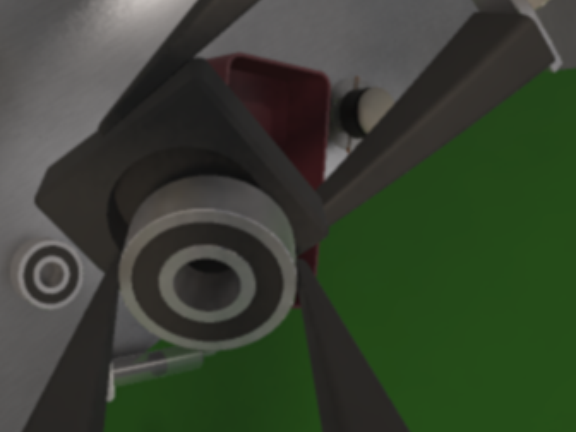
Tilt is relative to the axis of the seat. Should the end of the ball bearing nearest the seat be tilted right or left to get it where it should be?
left

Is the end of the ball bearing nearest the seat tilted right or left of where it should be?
right

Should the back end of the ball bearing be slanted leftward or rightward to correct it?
It should be slanted rightward.

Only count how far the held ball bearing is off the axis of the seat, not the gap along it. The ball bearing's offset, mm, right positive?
6.7 mm

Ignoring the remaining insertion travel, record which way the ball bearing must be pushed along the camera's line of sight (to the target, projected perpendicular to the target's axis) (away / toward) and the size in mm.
Toward, 1.2 mm

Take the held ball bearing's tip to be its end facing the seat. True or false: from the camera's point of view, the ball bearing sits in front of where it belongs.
False
